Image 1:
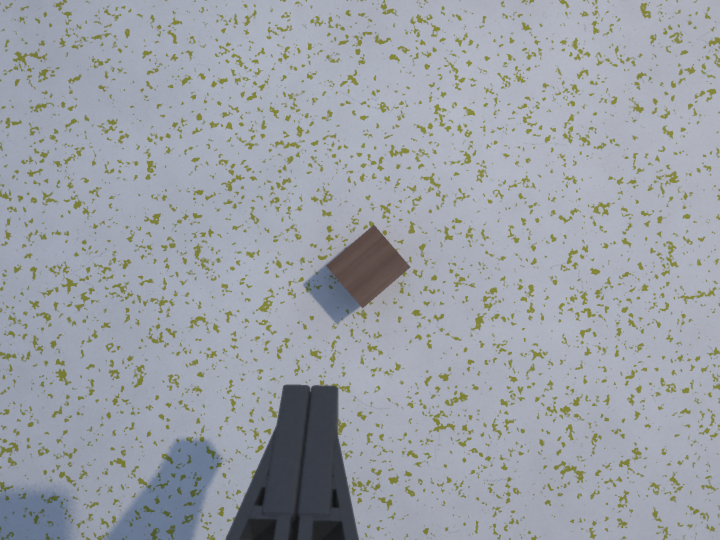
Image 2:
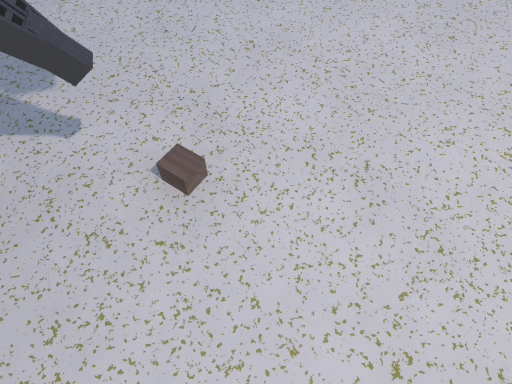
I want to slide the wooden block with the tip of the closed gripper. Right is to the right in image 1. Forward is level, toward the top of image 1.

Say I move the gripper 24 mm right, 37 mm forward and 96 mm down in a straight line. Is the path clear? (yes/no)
no
